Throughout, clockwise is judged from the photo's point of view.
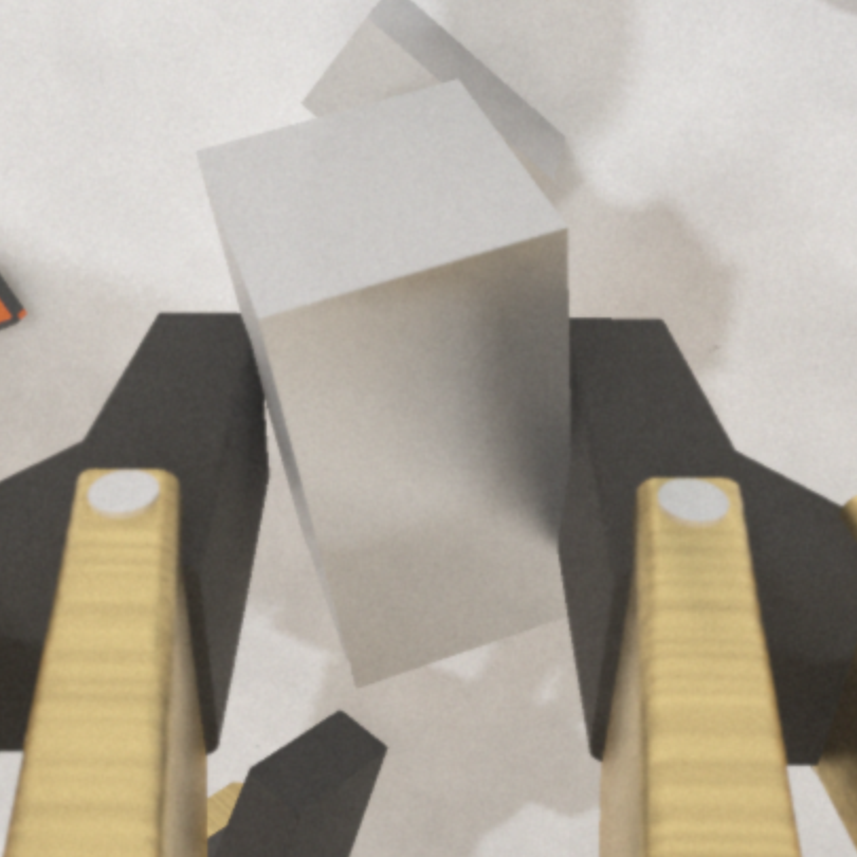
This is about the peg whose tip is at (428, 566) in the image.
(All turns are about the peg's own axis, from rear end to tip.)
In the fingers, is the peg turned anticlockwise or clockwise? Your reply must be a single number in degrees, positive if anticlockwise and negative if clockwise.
+18.9

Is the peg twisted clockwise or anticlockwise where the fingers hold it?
anticlockwise

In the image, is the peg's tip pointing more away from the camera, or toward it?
away
